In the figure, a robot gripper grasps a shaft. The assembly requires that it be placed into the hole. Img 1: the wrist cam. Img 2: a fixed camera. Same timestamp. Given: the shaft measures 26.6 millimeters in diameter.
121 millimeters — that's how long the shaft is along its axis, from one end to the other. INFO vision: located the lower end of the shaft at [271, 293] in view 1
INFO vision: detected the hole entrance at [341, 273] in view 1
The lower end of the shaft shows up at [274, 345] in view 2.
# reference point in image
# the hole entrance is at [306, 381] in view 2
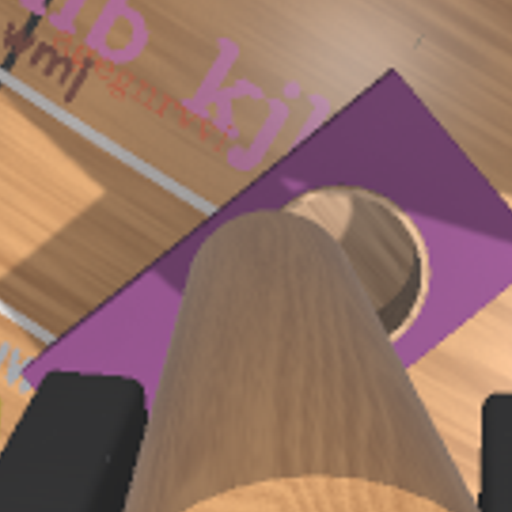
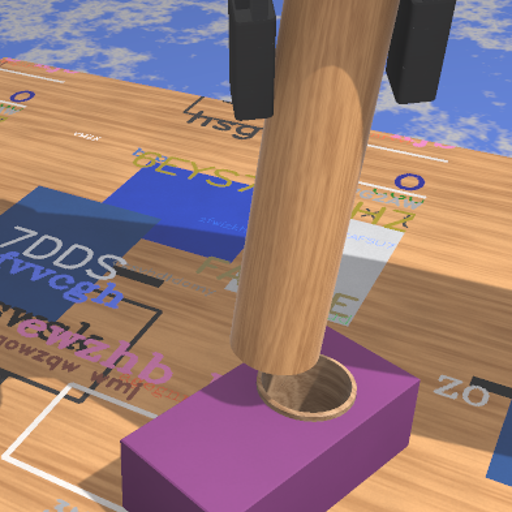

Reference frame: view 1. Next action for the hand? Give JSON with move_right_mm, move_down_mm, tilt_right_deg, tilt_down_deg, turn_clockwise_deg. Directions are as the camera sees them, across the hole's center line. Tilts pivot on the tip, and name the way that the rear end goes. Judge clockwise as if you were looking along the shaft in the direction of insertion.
{"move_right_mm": 10.7, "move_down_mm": -0.5, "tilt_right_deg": -5, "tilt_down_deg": 0, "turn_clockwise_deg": 0}
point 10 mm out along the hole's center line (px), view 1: [340, 284]
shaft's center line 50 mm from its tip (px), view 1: [280, 375]
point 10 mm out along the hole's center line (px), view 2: [308, 356]
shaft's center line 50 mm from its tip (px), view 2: [302, 200]
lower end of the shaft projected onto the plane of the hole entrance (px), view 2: [271, 383]
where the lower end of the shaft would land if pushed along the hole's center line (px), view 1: [278, 276]
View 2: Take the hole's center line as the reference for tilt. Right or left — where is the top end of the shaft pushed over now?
It is pushed over to the right.
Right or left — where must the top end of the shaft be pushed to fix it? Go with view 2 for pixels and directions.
It must be pushed to the left.
